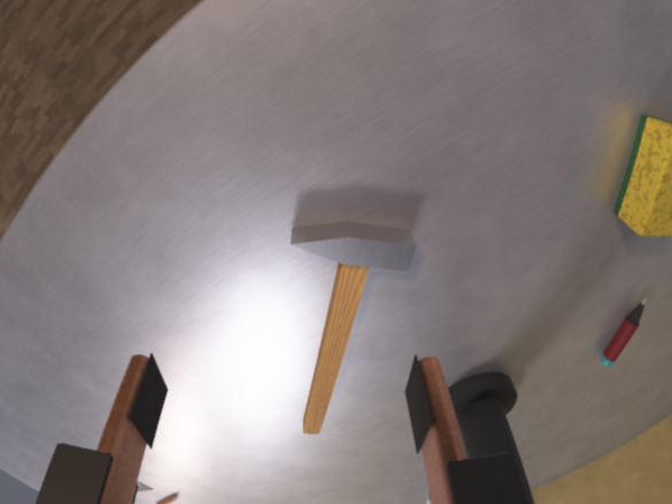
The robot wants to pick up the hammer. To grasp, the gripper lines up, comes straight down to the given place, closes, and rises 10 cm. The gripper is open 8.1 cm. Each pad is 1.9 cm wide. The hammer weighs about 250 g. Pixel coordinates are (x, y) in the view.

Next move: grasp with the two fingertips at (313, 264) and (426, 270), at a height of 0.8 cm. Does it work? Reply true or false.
true
